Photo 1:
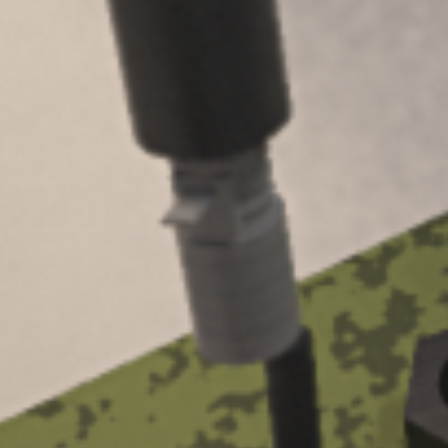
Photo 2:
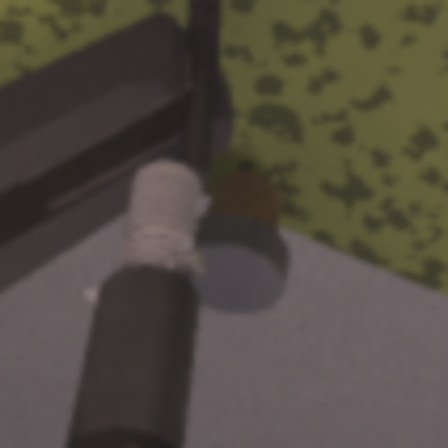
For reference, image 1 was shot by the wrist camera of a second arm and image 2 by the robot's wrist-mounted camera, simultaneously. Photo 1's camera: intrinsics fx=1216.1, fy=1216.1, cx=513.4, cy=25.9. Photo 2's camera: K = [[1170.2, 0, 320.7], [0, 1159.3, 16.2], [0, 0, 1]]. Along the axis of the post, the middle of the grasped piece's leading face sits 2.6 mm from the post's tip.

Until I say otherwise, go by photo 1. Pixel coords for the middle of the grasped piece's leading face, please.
(249, 333)
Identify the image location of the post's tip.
(287, 338)
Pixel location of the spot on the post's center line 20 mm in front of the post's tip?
(269, 164)
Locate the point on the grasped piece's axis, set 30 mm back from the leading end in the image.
(203, 58)
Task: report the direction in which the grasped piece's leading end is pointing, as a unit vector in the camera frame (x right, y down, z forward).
[0.05, 0.91, 0.41]
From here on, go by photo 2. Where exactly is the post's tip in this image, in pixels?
(192, 179)
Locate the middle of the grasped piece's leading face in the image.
(167, 185)
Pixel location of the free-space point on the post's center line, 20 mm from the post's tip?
(186, 274)
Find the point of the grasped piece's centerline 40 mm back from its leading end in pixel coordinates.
(133, 396)
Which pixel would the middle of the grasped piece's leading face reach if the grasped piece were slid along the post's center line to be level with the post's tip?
(168, 174)
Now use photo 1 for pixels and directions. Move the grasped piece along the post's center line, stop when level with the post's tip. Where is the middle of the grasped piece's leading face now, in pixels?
(251, 355)
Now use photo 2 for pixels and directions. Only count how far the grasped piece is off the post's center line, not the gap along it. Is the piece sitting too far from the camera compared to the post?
No
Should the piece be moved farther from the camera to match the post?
Yes
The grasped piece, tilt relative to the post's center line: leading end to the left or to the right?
Right
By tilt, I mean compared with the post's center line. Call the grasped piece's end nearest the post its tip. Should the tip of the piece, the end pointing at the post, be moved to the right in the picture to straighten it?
No
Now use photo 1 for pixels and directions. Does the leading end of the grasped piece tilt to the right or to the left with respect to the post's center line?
Right
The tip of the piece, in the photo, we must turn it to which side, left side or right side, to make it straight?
left
